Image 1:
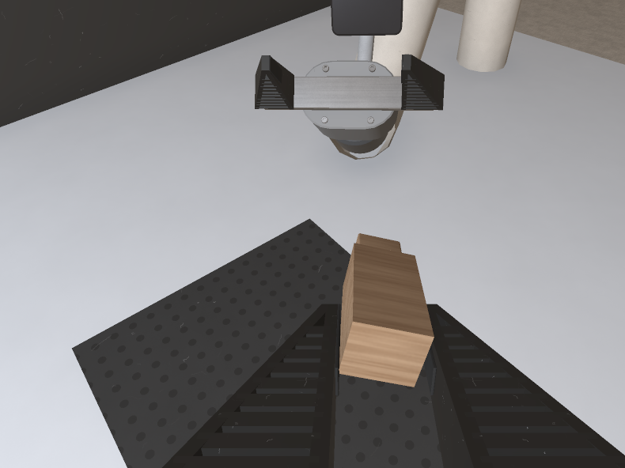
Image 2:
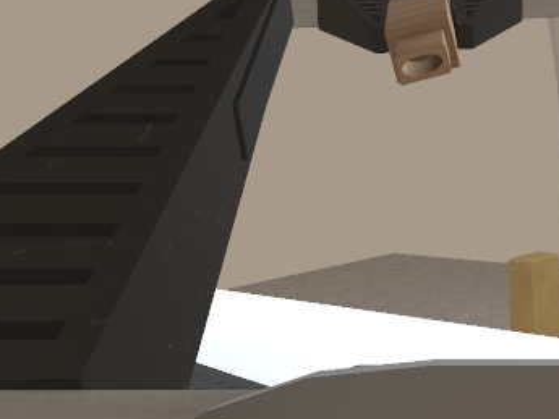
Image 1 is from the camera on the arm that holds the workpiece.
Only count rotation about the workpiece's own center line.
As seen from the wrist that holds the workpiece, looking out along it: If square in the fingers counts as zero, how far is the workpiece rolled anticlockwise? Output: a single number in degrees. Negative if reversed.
-12.7

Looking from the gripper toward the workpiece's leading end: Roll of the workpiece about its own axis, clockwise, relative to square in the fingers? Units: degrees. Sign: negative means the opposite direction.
12.7

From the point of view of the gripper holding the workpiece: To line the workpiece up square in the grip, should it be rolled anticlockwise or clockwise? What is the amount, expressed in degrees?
Anticlockwise, 12.7°

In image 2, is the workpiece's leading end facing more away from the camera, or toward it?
Toward
